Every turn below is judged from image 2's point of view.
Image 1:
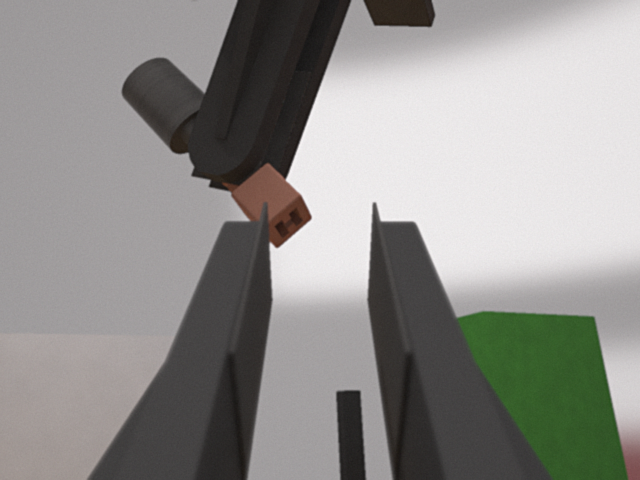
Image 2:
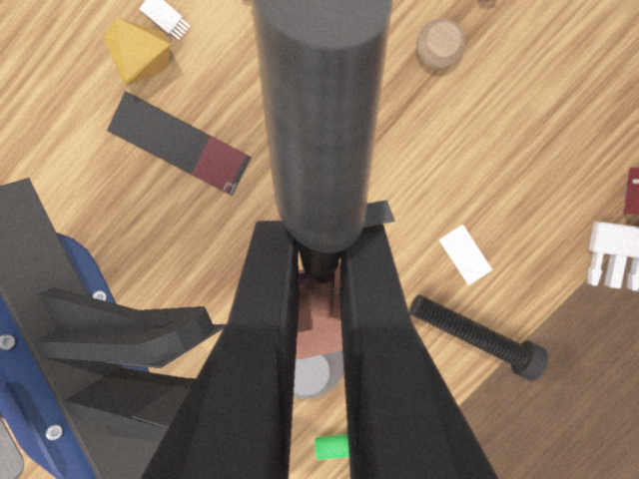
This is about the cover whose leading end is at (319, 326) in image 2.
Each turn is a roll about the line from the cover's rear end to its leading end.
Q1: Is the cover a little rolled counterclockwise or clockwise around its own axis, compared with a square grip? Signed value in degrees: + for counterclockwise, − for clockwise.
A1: 13
